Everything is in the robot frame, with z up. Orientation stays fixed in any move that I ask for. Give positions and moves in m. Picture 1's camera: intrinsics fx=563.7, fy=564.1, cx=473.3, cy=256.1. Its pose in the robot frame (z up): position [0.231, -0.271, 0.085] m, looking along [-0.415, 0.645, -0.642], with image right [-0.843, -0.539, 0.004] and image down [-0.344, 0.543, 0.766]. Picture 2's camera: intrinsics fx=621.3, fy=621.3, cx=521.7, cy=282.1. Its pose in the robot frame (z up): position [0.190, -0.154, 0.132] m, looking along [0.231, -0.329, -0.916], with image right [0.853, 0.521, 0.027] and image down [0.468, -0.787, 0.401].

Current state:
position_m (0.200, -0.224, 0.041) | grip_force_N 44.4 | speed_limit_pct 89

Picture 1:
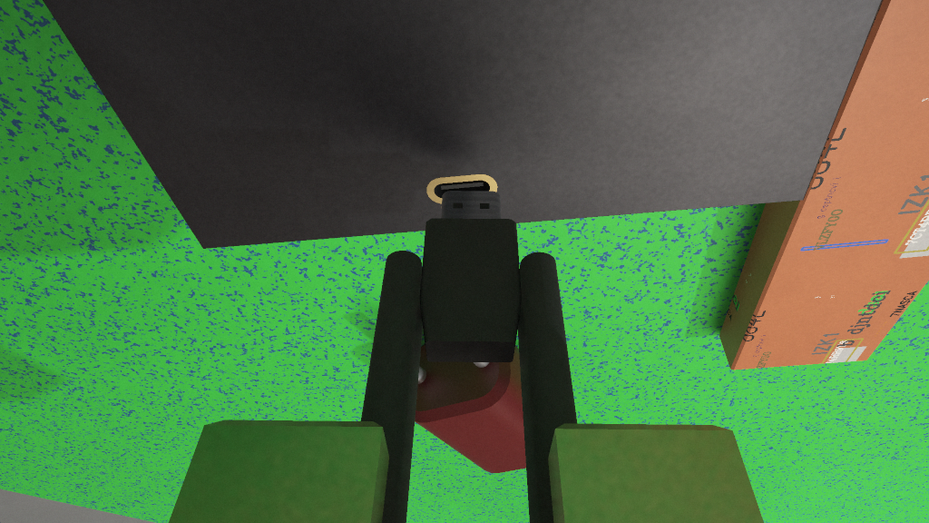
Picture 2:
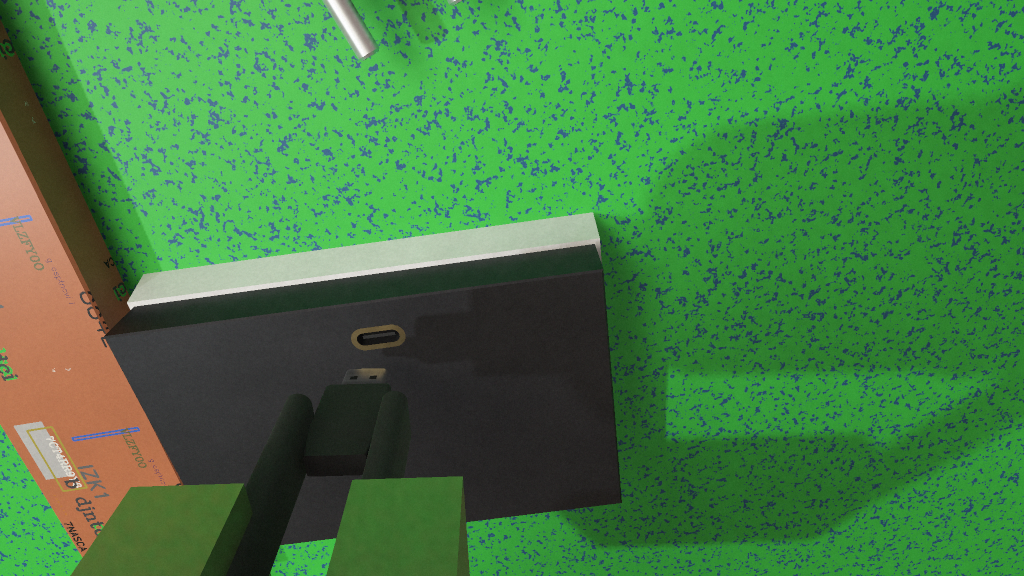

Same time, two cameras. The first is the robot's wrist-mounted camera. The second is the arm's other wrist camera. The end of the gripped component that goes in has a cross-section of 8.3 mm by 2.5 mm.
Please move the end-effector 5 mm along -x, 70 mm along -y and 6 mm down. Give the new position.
(0.195, -0.294, 0.035)

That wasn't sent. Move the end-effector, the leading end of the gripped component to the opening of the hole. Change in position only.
(-0.001, 0.005, -0.006)
